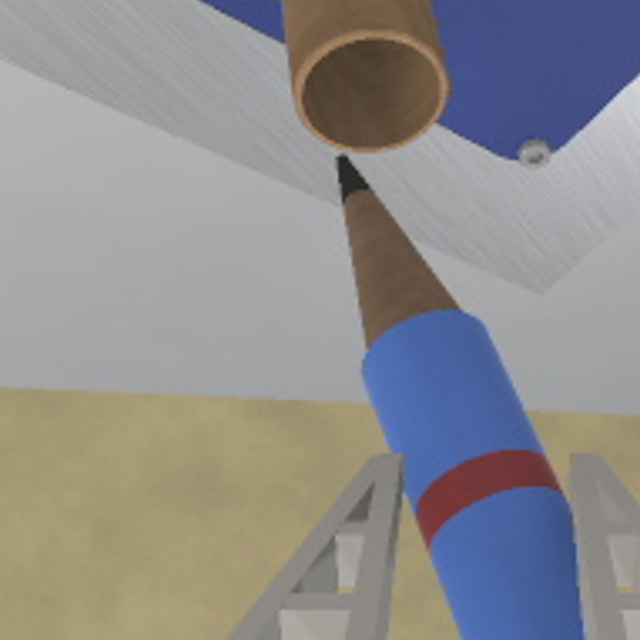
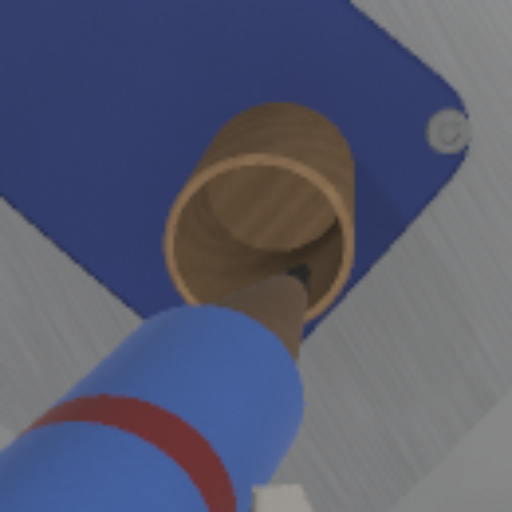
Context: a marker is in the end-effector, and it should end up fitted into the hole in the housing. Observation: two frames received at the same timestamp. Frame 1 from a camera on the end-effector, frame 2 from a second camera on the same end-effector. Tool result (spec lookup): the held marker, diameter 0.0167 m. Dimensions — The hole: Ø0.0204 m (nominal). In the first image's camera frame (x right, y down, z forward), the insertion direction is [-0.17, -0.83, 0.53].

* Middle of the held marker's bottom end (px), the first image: (341, 158)
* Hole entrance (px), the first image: (372, 96)
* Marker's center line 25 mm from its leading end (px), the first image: (394, 283)
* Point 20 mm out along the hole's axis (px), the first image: (389, 194)
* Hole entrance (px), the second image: (258, 246)
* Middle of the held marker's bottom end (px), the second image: (303, 271)
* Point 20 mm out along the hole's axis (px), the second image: (245, 292)
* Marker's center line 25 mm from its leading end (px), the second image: (246, 345)
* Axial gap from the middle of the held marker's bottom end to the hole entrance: 12 mm
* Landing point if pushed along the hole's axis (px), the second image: (307, 245)
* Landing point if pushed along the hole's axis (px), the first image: (332, 101)

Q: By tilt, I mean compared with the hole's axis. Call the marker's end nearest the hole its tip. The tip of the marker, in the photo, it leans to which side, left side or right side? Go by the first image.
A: left

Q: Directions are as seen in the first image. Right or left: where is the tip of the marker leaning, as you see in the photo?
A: left

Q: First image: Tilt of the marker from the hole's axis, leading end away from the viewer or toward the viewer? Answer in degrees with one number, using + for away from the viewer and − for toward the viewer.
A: +1

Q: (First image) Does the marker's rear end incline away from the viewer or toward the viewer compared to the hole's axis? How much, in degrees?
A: 1° toward

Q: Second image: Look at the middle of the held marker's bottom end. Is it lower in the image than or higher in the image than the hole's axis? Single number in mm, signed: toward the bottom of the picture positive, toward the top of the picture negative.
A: 0
